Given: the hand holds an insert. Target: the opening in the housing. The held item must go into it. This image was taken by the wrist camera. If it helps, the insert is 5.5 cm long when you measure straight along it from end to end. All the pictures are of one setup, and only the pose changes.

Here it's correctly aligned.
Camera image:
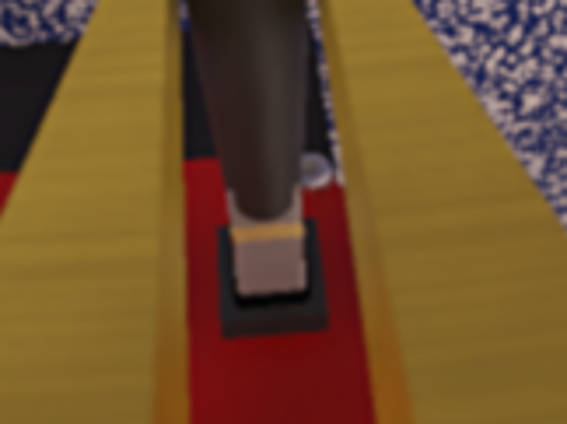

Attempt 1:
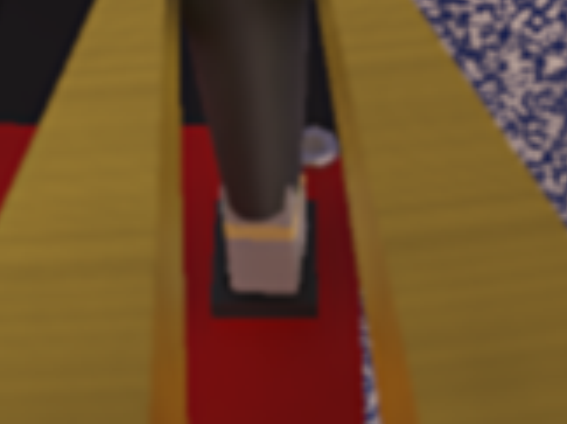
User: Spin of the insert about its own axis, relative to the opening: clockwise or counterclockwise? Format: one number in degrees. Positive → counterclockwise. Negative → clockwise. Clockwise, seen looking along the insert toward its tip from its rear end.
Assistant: -5.6
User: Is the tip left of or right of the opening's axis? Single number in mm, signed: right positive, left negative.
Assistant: 0.5
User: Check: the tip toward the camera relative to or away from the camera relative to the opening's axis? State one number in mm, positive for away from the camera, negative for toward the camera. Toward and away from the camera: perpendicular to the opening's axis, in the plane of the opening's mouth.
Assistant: -2.0
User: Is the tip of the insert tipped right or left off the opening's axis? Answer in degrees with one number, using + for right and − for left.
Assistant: 1.5
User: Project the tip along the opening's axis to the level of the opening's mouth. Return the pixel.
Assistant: (269, 262)
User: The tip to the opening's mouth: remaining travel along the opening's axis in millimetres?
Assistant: 0.8 mm

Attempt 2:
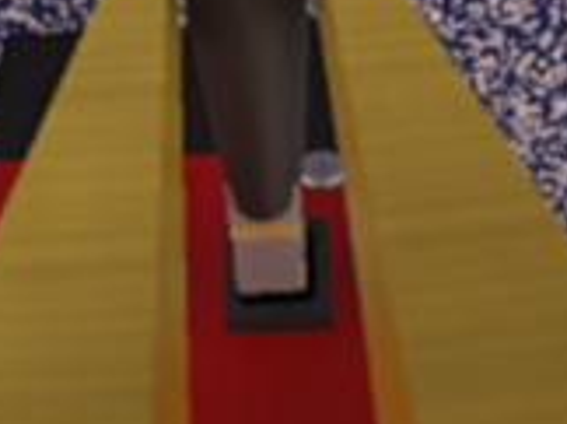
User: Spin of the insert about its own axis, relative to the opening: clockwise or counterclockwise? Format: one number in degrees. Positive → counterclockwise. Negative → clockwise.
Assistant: 0.0
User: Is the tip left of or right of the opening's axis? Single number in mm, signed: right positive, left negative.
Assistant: -0.6
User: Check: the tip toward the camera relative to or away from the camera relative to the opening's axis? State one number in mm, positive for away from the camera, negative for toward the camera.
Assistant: 0.1
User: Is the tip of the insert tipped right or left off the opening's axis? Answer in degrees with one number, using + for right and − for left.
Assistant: 0.2
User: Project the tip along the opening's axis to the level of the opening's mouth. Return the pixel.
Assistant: (271, 265)
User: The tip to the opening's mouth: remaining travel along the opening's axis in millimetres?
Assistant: 1.3 mm

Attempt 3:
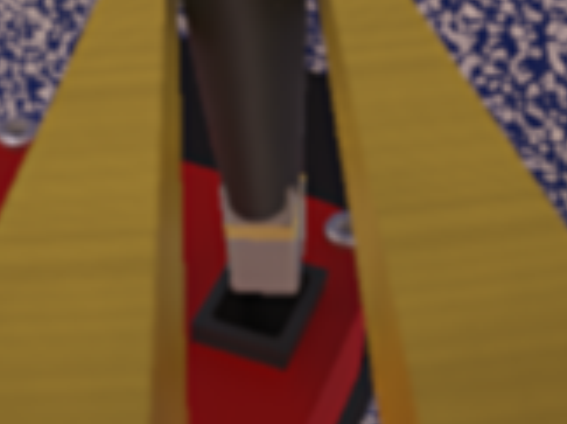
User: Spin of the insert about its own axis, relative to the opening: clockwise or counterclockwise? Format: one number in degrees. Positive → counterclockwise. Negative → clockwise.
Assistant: 14.7
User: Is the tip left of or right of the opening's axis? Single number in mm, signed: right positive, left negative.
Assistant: 0.6
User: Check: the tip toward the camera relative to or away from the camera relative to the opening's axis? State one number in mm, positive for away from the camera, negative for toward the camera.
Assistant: -2.2
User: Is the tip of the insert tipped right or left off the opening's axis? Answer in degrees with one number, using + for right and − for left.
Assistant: 6.1
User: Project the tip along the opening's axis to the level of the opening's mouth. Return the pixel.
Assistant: (265, 309)
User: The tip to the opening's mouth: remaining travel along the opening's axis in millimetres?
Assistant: 8.7 mm

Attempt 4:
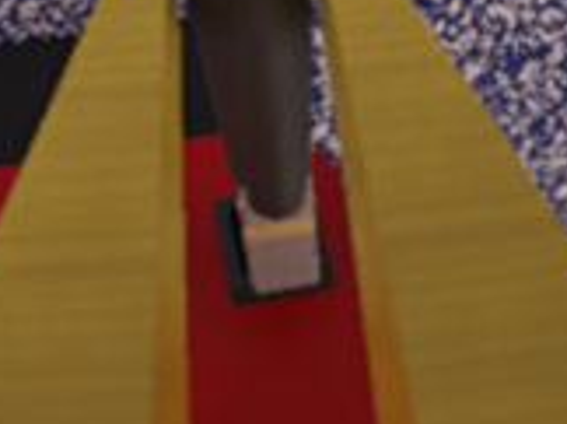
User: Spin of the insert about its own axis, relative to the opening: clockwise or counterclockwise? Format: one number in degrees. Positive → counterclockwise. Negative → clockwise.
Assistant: -1.5
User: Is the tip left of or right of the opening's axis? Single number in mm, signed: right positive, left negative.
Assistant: 0.9
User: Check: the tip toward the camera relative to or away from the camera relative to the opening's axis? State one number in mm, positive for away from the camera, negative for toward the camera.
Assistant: -5.3
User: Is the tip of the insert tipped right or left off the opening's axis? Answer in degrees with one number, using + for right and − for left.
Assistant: 1.6
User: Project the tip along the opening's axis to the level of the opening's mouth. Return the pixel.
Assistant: (281, 266)
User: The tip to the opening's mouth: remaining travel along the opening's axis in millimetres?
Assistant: 1.8 mm

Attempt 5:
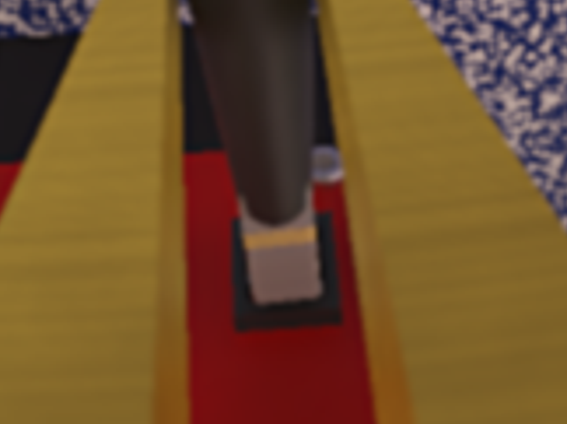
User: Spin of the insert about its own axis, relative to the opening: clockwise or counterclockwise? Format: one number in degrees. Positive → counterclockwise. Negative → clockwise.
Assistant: 1.3
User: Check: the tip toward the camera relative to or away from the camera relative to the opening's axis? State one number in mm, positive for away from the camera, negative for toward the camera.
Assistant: -1.8
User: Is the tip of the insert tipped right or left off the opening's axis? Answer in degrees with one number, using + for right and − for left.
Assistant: 2.1
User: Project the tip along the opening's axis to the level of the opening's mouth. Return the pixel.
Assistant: (284, 272)
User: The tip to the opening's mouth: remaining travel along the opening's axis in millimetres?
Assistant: 0.8 mm

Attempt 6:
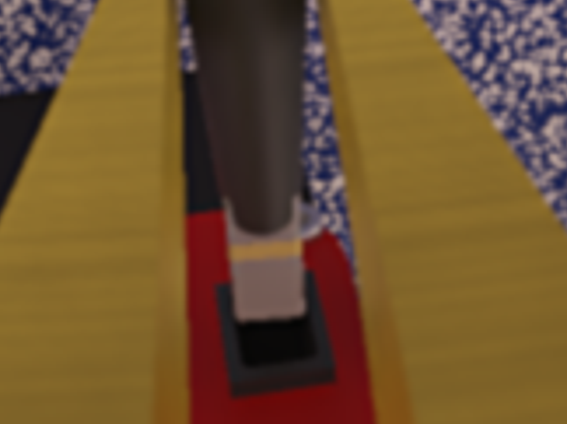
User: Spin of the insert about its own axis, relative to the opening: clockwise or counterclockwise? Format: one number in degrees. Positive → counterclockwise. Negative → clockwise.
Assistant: -4.9
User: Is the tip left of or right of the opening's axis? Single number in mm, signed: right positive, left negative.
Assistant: -0.3
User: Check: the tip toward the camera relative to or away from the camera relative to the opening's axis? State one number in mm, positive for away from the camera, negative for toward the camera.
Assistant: -0.4
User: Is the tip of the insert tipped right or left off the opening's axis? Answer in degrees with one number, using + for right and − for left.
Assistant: -0.6
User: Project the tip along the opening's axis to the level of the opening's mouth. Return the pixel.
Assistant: (271, 327)
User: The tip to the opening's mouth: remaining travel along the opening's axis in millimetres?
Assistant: 7.4 mm

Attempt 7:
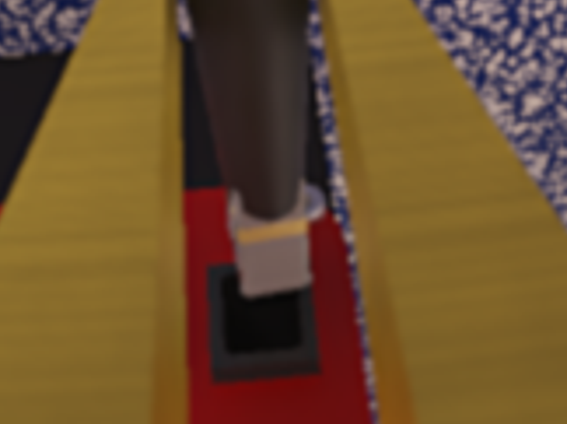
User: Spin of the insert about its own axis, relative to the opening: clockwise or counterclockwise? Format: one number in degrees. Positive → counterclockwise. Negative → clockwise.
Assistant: 7.0
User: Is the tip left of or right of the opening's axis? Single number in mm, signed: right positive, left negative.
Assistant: 1.6
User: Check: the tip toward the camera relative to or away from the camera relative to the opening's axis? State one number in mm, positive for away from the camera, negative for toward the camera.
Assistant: 5.0
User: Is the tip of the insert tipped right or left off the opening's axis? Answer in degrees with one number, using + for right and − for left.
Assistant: -1.1
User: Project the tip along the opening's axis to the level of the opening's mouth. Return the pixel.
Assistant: (271, 275)
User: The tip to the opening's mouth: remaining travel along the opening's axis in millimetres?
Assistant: 3.2 mm
